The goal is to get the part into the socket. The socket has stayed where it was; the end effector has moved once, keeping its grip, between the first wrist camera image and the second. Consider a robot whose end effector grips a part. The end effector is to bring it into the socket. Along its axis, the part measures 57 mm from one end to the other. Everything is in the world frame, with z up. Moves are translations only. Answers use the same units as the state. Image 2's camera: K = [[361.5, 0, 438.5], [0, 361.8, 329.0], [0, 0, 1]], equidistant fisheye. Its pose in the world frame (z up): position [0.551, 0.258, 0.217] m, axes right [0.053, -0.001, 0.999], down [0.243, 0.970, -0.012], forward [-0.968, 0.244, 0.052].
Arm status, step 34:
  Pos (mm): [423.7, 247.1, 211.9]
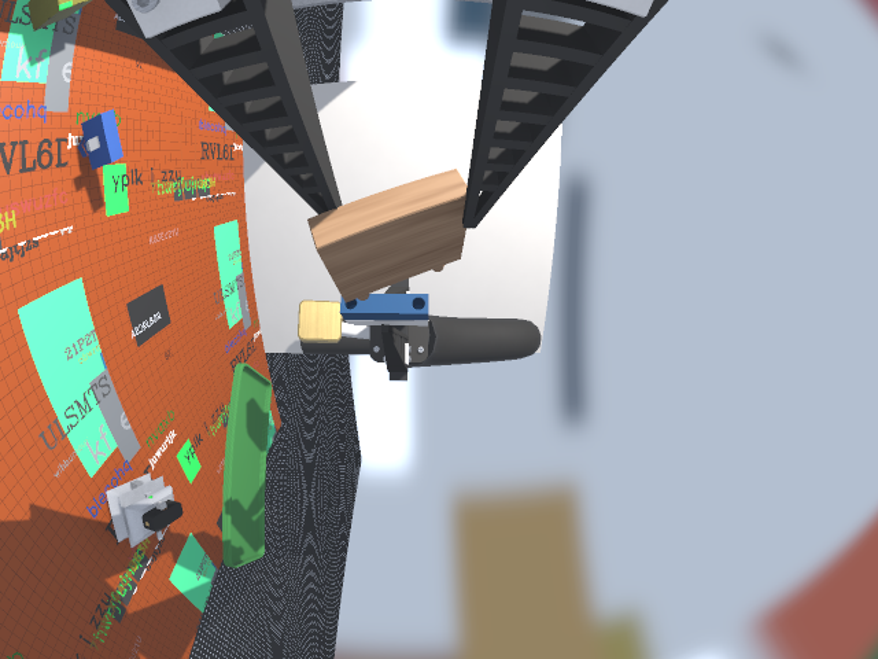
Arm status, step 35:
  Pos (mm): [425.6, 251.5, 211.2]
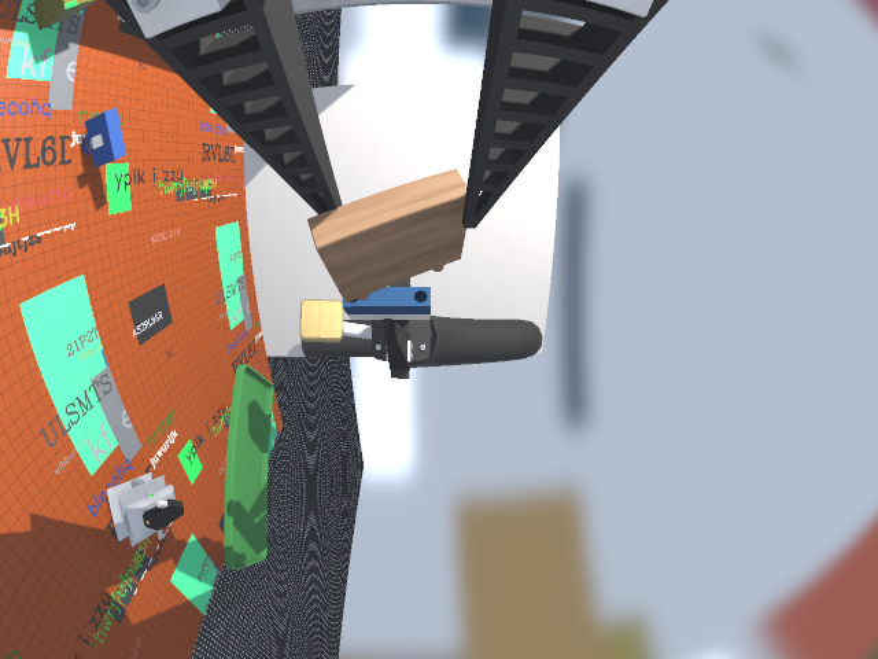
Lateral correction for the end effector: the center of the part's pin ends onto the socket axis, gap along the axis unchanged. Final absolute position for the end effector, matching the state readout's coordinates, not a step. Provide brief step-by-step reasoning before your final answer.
Now at [425.6, 251.5, 211.2]
Move by [-1.6, -2.6, -9.5]
x: 425.6 - 1.6 = 424.0
y: 251.5 - 2.6 = 248.9
z: 211.2 - 9.5 = 201.7
Answer: [424.0, 248.9, 201.7]
